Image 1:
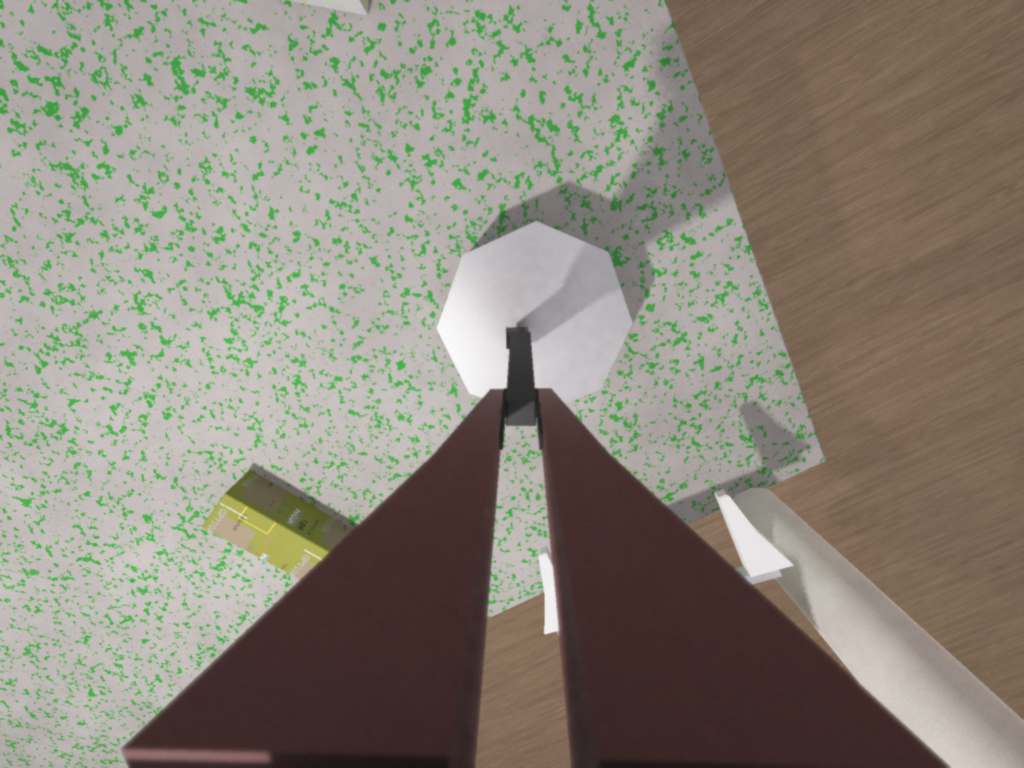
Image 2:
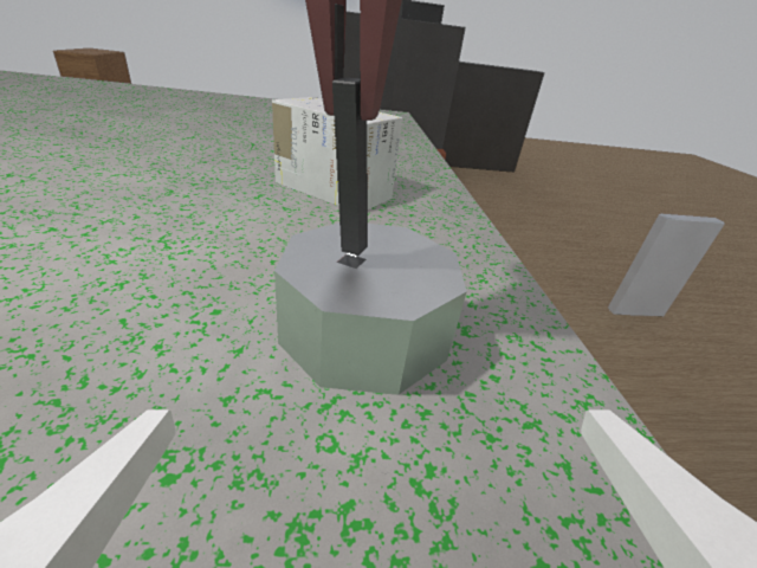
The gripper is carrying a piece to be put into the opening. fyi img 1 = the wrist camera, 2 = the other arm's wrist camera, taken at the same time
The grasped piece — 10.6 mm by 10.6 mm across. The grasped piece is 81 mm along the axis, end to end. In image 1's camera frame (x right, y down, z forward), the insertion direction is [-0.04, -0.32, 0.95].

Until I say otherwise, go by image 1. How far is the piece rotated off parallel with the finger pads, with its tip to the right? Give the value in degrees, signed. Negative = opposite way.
0
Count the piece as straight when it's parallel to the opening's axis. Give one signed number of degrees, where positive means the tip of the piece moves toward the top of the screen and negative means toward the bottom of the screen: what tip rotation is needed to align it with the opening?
-5
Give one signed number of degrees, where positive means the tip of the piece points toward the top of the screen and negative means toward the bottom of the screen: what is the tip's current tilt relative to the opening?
5
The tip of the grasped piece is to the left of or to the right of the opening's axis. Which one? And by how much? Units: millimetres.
Right, 1.3 mm
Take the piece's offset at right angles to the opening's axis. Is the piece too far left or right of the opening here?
right
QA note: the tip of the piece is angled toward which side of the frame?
Right
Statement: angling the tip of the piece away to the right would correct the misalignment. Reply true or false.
false
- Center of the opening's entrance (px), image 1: [517, 338]
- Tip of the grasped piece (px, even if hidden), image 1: [520, 341]
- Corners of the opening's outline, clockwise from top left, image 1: [506, 327], [528, 326], [528, 348], [506, 349]
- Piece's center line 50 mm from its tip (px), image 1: [520, 378]
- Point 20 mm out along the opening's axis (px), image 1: [519, 347]
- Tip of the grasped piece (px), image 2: [354, 249]
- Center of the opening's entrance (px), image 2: [351, 260]
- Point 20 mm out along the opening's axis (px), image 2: [354, 227]
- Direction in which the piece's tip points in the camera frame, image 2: [-0.01, 0.81, 0.59]
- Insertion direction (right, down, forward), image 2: [-0.11, 0.83, 0.55]
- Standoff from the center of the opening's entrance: 7.1 mm
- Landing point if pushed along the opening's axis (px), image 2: [353, 261]
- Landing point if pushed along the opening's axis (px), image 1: [519, 338]
